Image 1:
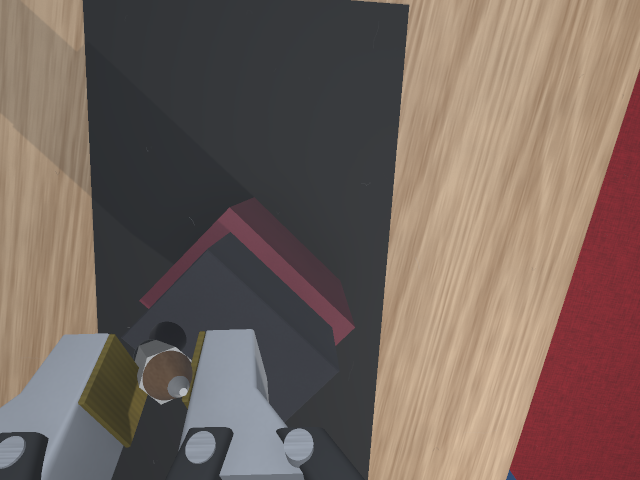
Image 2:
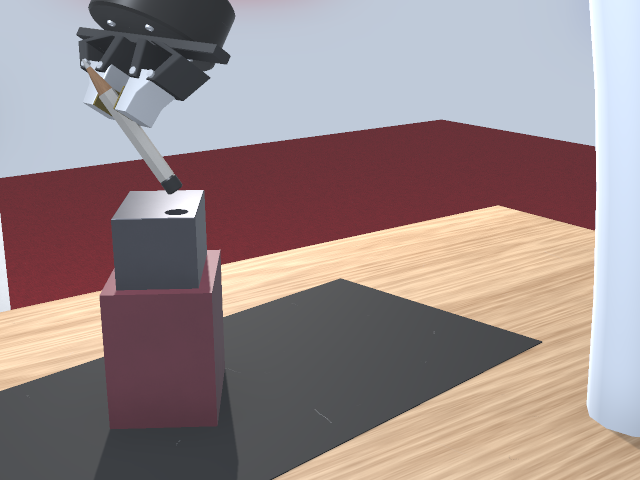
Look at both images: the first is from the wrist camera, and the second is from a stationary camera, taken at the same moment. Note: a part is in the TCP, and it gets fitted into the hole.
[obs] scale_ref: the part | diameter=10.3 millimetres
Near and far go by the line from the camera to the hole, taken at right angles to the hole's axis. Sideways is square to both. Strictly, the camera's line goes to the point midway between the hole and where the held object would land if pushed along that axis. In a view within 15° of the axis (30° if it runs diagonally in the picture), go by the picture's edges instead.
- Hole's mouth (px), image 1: (167, 339)
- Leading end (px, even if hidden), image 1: (150, 354)
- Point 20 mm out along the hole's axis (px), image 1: (145, 364)
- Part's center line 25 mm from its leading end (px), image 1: (154, 359)
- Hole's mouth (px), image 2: (176, 212)
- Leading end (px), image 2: (176, 190)
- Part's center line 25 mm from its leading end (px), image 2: (151, 155)
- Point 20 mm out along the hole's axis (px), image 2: (174, 179)
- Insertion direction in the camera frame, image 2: [0.01, 0.96, 0.28]
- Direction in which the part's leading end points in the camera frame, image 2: [0.55, 0.81, 0.22]
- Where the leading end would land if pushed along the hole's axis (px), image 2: (177, 212)
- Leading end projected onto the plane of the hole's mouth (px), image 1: (164, 337)
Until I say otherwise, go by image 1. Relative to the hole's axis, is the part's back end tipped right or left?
Right
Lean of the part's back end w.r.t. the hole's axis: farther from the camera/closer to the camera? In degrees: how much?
33 degrees closer
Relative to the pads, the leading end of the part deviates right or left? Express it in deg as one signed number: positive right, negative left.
-28
